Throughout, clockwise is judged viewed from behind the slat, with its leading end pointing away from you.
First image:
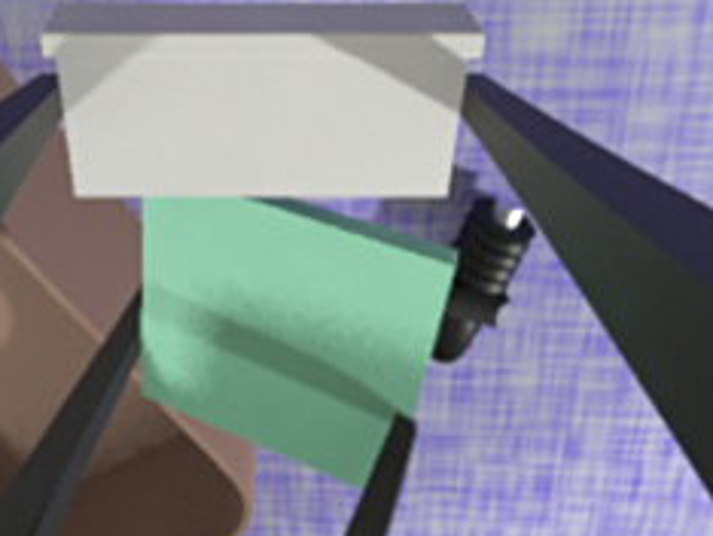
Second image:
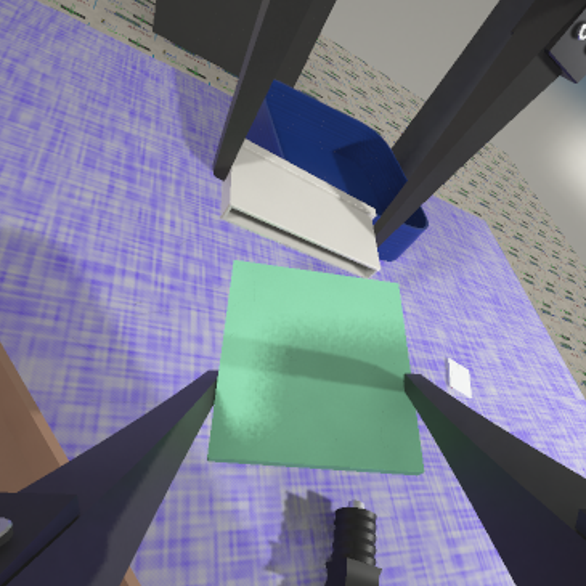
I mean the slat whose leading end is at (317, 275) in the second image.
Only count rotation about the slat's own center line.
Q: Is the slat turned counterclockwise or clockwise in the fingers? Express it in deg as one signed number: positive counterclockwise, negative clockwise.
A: -11.4

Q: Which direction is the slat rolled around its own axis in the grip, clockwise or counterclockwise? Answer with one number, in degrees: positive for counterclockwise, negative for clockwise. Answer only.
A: -11.4
